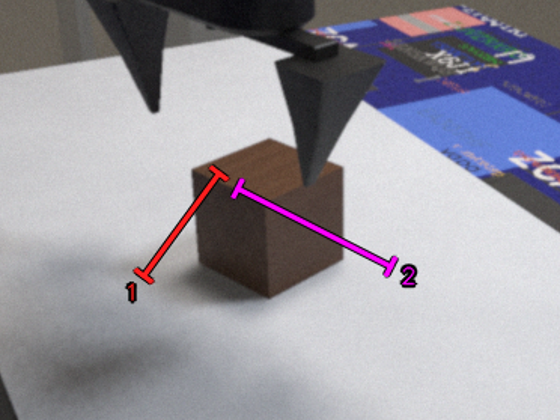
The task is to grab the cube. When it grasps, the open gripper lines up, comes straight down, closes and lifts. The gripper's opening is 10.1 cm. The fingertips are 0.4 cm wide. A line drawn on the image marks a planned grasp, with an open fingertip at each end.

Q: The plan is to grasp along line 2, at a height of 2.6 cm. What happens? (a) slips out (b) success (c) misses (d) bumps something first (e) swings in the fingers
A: b
